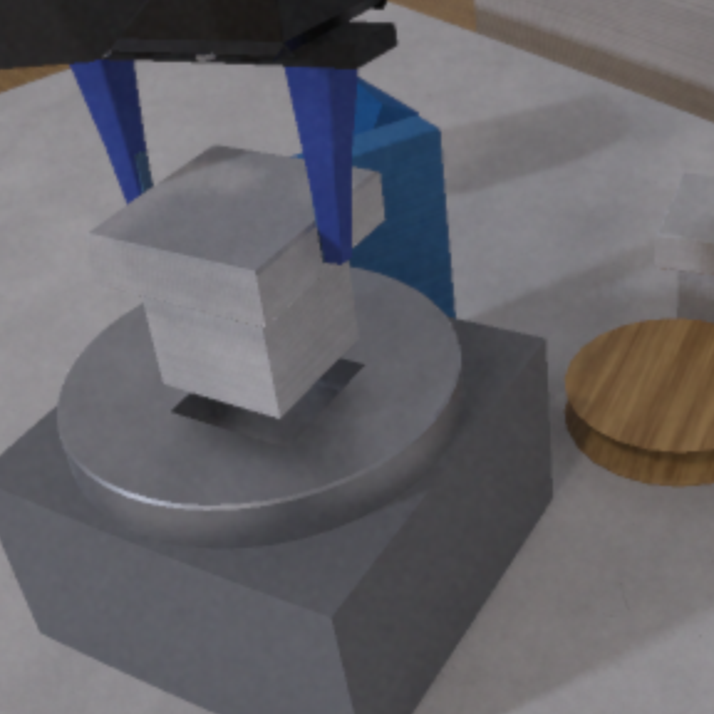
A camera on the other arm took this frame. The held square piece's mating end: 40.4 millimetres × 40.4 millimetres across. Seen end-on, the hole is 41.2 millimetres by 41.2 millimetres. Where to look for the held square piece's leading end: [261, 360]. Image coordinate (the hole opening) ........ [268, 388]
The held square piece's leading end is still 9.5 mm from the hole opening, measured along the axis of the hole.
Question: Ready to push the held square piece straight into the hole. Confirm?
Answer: Yes. It's lined up and straight, so push it straight in.

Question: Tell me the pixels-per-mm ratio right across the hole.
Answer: 3.5

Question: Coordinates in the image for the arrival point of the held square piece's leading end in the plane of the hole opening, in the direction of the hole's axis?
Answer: [267, 387]
